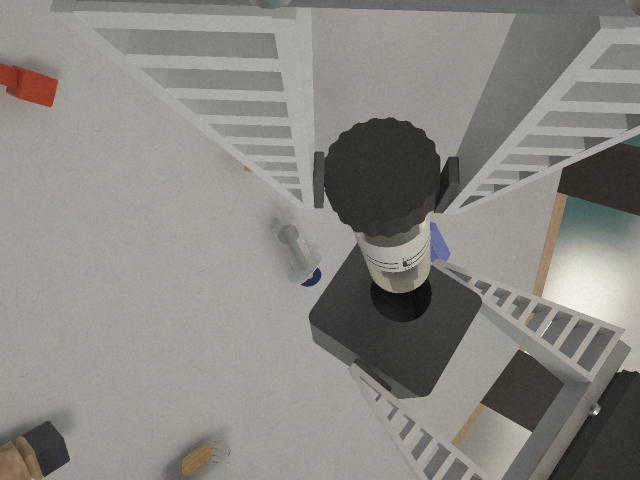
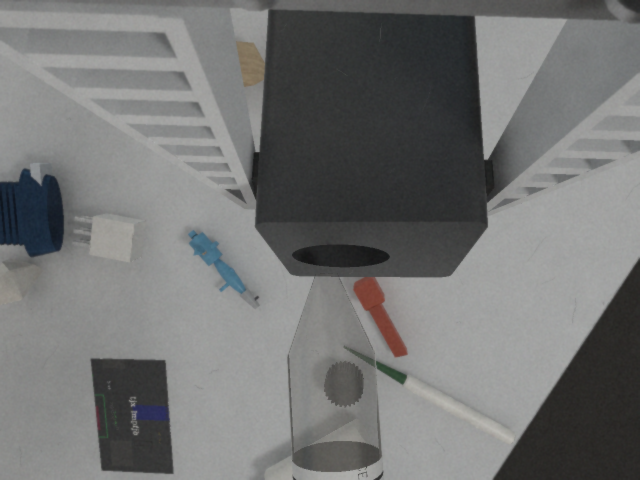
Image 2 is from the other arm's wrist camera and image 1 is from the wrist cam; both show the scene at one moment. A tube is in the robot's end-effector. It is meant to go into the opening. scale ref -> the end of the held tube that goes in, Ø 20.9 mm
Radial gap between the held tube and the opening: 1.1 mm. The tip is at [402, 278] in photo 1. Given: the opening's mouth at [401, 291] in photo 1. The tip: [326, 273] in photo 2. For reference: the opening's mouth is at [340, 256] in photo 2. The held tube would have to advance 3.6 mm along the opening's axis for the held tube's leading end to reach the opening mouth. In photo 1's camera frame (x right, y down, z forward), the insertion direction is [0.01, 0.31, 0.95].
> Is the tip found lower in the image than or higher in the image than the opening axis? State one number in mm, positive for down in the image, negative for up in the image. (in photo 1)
-4.1
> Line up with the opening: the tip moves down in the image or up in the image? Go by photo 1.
Down
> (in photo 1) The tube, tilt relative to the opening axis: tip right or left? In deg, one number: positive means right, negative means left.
+11
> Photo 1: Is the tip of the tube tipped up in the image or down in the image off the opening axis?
Down
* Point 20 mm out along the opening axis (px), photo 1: [409, 279]
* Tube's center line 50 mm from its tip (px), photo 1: [392, 228]
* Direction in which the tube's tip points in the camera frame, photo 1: [0.21, 0.35, 0.91]
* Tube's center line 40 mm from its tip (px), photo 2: [336, 445]
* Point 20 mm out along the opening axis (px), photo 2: [339, 343]
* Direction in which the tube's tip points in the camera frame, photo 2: [-0.06, -1.00, 0.08]
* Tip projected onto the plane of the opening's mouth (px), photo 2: [326, 258]
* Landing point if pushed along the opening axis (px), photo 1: [401, 281]
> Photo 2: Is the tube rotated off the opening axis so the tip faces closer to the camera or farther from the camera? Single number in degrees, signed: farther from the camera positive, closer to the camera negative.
-11
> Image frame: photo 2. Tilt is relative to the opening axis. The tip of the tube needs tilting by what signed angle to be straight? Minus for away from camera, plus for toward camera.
-11°
